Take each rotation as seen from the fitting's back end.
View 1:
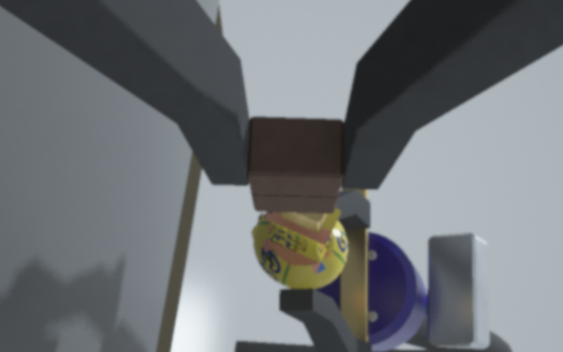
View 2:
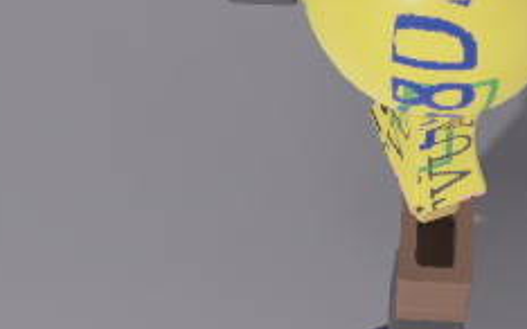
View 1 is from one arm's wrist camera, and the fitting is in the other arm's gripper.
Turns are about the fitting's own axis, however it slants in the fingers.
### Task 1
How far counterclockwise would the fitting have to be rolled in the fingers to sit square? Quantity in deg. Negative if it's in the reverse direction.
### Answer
-22.7
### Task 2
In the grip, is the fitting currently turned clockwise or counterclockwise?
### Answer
counterclockwise
